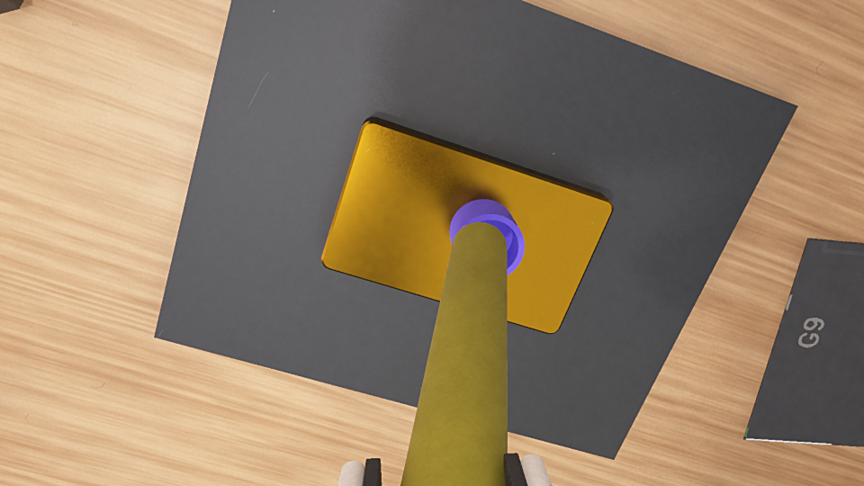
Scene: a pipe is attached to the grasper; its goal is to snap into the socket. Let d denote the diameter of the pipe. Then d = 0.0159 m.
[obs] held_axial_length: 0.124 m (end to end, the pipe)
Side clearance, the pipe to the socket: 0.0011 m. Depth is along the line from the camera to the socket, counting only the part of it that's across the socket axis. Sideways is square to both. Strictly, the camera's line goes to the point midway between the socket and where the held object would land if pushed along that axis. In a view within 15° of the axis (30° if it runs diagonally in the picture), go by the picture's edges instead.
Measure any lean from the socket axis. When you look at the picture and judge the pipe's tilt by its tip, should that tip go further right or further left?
The tip should go further left.
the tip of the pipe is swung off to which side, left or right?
right
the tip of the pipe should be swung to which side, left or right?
left
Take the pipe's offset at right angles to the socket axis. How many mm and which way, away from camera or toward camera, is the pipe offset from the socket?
4 mm toward the camera.
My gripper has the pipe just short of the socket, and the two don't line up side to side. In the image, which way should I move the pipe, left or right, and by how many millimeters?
Right, 3 mm
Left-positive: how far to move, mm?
-3 mm
